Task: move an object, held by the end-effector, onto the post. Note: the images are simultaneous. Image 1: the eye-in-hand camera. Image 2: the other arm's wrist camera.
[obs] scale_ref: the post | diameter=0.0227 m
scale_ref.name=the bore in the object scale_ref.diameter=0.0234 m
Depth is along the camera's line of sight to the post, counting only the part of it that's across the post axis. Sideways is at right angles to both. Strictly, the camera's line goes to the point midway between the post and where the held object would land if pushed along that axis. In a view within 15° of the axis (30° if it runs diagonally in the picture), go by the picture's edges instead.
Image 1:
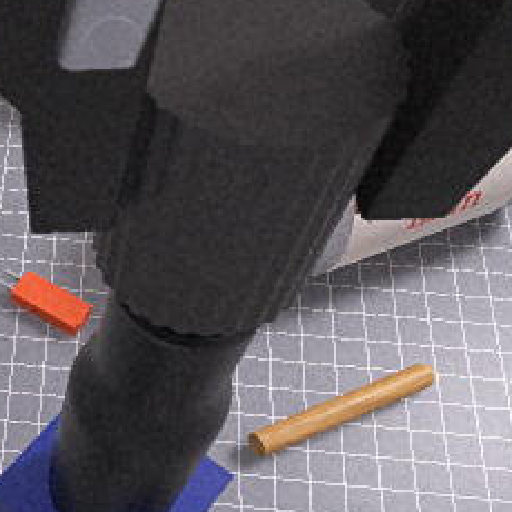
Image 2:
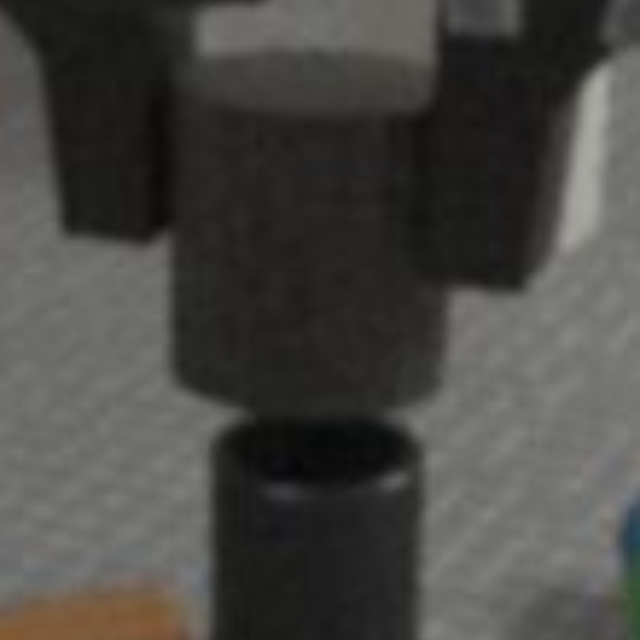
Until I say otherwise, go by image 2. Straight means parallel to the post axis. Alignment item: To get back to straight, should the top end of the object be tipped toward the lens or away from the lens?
The top end should be tipped 5° toward the lens.
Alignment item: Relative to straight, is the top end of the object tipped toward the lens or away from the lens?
The top end is tipped 5° away from the lens.
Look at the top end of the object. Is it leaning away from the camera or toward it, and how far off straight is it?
Away from the camera, 5 degrees
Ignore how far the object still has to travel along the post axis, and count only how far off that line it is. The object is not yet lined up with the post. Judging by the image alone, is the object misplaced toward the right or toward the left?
Toward the left
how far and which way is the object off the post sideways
1.2 mm left
